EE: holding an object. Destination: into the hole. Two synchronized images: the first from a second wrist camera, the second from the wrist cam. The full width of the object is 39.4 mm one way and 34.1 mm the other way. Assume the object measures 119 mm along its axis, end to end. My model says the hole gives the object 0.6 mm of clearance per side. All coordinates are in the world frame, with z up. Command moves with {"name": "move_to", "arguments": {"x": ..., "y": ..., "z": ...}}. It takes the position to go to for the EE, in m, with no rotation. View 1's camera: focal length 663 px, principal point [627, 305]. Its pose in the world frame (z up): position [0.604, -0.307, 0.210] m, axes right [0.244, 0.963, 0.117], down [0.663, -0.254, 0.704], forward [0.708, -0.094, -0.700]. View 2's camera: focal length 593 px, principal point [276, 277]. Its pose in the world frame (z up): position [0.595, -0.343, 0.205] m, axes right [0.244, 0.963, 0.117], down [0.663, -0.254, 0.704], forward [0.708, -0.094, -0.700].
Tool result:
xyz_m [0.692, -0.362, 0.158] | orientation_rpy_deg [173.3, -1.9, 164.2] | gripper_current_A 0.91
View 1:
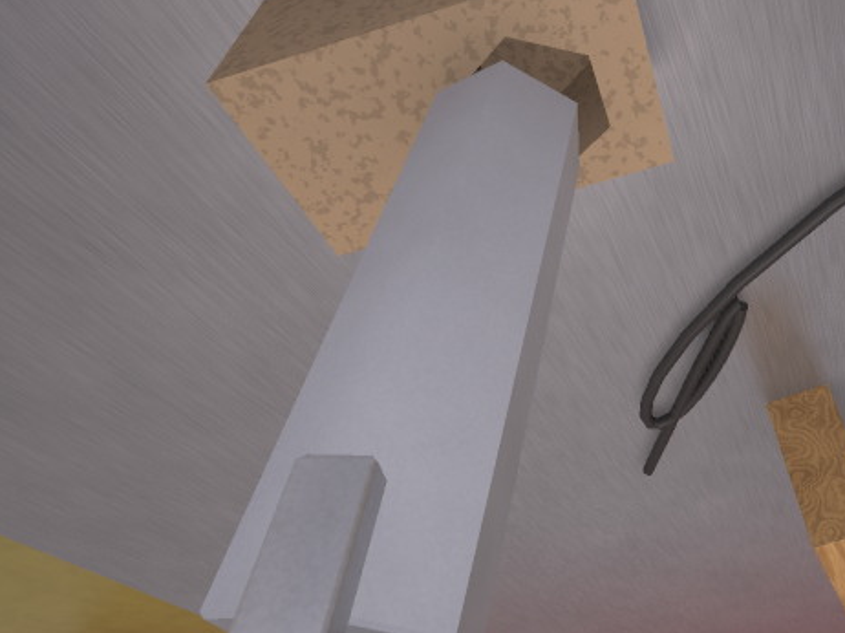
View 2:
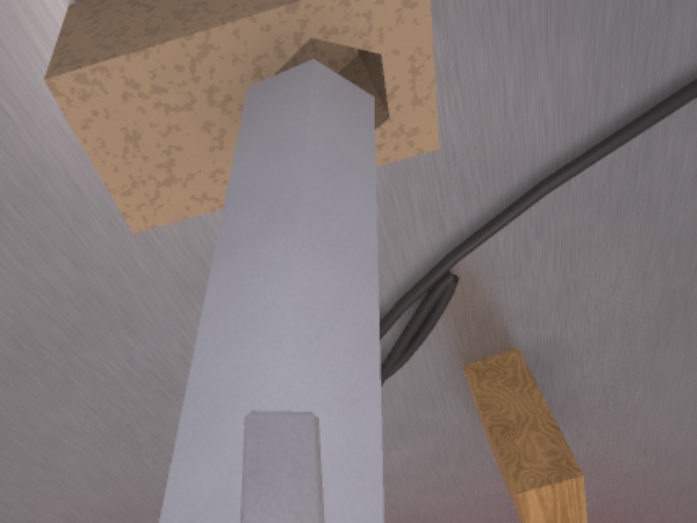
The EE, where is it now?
[0.692, -0.362, 0.158]
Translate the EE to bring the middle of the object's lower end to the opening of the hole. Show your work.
Now at [0.692, -0.362, 0.158]
Move by [0.000, 0.006, -0.006]
x: 0.692 + 0.000 = 0.692
y: -0.362 + 0.006 = -0.356
z: 0.158 - 0.006 = 0.152
So: {"name": "move_to", "arguments": {"x": 0.692, "y": -0.356, "z": 0.152}}
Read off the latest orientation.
[173.3, -1.9, 164.2]
